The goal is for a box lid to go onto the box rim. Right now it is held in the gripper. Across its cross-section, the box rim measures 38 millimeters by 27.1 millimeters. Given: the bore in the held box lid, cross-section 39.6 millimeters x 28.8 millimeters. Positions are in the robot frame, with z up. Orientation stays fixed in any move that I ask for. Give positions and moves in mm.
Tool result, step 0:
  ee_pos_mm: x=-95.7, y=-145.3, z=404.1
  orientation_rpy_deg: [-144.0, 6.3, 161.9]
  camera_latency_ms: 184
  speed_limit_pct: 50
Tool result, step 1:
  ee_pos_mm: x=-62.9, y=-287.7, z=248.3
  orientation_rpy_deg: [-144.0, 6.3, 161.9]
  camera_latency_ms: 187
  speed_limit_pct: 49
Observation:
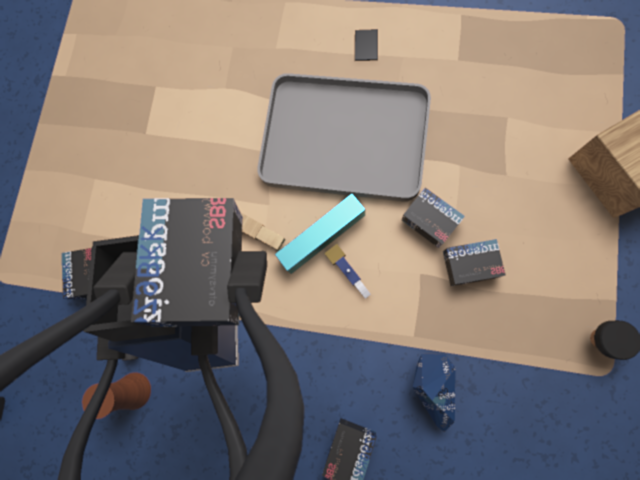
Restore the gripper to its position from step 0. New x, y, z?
x=-95.7, y=-145.3, z=404.1
